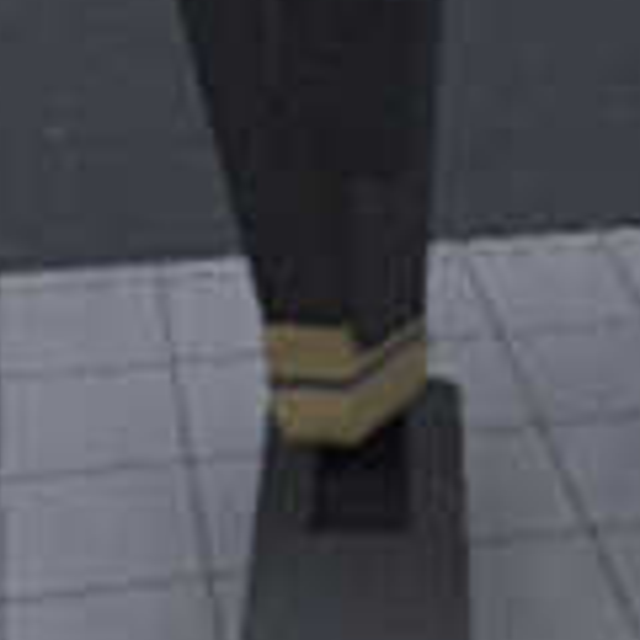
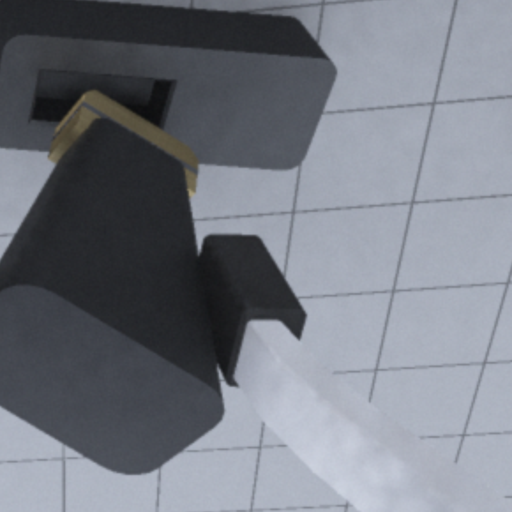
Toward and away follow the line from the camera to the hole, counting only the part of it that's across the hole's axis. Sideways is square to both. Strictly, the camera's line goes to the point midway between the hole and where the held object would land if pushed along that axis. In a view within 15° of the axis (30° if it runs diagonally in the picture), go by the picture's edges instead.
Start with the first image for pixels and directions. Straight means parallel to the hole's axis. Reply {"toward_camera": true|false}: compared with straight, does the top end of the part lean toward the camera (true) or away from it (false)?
{"toward_camera": false}

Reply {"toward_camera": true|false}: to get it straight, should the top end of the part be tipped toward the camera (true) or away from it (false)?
{"toward_camera": true}

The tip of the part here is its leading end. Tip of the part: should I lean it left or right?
Left.

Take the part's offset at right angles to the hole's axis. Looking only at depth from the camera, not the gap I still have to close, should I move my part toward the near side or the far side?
Toward the far side.

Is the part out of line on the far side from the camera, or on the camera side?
On the camera side, 3 mm.

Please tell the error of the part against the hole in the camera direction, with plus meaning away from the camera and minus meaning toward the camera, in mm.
-3 mm
